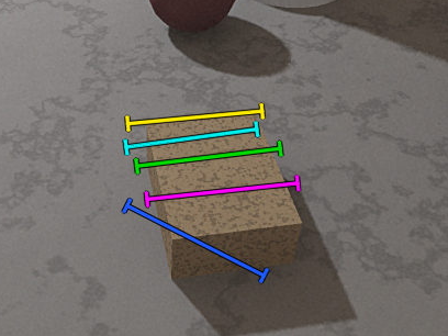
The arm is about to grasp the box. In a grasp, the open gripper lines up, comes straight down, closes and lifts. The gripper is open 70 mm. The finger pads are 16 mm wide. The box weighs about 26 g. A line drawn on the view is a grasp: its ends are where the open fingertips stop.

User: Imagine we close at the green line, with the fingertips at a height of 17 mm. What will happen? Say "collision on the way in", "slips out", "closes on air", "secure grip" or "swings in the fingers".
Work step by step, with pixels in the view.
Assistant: Open fingertips: (136, 166) and (280, 148)
Way in: clear.
The fingers overlap it by 10 mm from their tips.
Width at the pads: 53 mm
Once gripped, the pads press on it head-on.
Weight: about 26 g
Center of mass: (216, 190), 18 mm horizontally from the middle of where it's gripped
The pads can hold that.
Answer: secure grip
